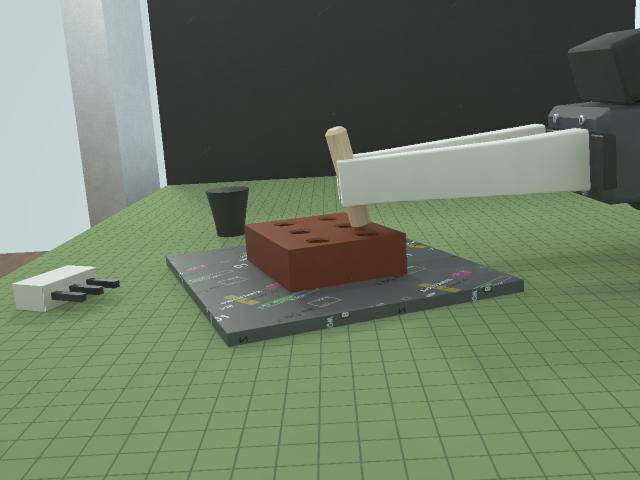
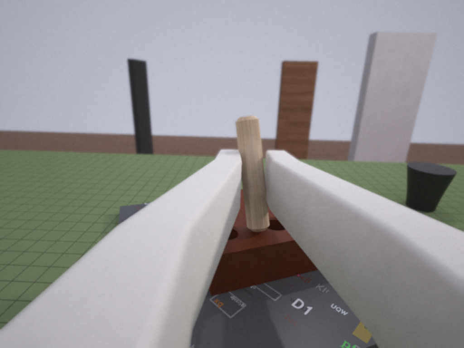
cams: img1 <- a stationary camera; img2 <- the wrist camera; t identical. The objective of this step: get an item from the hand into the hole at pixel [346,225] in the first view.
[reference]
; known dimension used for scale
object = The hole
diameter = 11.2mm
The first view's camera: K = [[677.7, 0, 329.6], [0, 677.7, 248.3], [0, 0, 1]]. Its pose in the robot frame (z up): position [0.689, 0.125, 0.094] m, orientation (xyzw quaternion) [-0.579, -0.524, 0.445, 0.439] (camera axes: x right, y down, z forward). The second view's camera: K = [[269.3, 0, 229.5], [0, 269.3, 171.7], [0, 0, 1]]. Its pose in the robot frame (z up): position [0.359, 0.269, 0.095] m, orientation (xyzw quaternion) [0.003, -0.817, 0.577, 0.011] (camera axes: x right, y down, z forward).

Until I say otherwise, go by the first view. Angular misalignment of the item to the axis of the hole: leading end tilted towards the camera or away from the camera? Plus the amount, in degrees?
8.9° away

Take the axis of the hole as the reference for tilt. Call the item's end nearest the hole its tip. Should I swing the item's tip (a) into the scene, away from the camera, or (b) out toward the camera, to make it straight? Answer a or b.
b

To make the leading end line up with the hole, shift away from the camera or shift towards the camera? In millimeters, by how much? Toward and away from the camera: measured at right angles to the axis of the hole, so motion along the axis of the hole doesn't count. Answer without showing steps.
9 mm away

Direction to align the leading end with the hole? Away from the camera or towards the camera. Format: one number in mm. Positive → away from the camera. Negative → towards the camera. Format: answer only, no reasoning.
9

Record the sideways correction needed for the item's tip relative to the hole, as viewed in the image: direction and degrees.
Left, 12.3°
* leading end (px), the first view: (361, 225)
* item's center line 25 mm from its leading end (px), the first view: (349, 181)
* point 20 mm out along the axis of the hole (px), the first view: (344, 188)
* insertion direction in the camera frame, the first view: [0.06, 0.97, 0.22]
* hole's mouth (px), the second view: (275, 223)
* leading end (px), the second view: (258, 229)
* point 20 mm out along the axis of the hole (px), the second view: (278, 186)
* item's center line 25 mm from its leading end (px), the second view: (253, 177)
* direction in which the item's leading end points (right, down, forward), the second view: [0.12, 0.99, 0.11]
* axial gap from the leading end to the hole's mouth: 1 mm
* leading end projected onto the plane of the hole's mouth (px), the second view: (258, 231)
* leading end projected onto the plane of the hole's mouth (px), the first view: (361, 227)

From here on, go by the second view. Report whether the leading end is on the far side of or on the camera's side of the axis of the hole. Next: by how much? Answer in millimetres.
9 mm to the camera's side
